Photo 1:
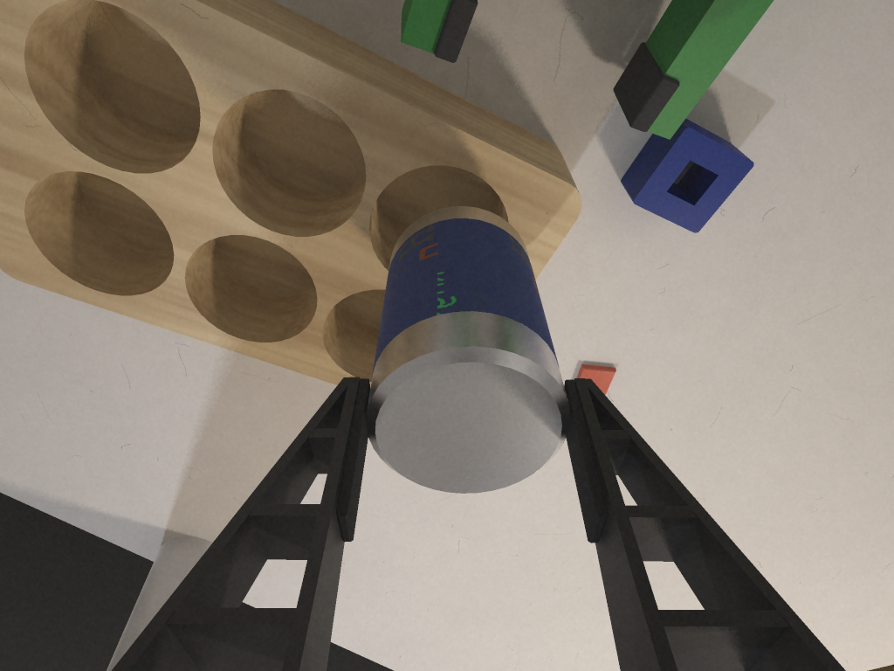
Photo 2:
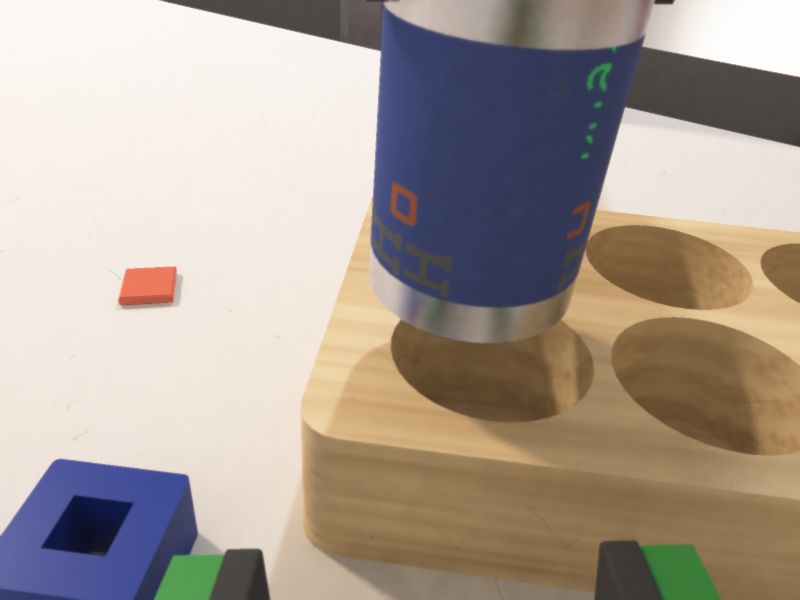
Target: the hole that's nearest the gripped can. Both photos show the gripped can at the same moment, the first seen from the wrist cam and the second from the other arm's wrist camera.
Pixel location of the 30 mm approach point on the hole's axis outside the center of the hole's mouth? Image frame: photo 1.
(438, 286)

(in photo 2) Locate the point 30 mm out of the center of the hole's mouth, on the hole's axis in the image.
(514, 227)

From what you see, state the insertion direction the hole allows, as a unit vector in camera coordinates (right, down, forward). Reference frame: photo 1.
[0.00, -0.62, 0.78]

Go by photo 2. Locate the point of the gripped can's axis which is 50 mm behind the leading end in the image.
(509, 31)

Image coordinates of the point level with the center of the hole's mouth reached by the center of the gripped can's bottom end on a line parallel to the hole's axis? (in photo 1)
(458, 243)

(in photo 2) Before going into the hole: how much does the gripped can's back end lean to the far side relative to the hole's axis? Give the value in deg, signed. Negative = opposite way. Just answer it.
-2

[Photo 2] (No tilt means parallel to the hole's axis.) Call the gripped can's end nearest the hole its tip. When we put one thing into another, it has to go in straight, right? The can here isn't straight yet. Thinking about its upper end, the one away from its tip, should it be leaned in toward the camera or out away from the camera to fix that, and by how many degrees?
Out away from the camera, 2 degrees.

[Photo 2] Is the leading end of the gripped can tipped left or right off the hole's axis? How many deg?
left, 1°

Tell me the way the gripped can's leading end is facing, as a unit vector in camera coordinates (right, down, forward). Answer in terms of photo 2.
[-0.07, 0.80, 0.59]

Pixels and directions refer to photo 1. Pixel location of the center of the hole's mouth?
(439, 233)

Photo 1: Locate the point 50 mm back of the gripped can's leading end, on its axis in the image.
(465, 379)

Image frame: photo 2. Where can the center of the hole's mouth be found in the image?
(491, 350)

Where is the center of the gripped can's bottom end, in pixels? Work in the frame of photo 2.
(468, 285)

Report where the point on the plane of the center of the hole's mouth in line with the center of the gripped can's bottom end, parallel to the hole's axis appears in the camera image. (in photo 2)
(459, 344)

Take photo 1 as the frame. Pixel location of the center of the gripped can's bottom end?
(459, 268)

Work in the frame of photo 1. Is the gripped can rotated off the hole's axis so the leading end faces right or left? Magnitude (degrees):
0°

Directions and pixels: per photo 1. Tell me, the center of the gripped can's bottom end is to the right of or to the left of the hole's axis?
right

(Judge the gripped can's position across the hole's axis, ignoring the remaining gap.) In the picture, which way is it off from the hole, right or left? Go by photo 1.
right
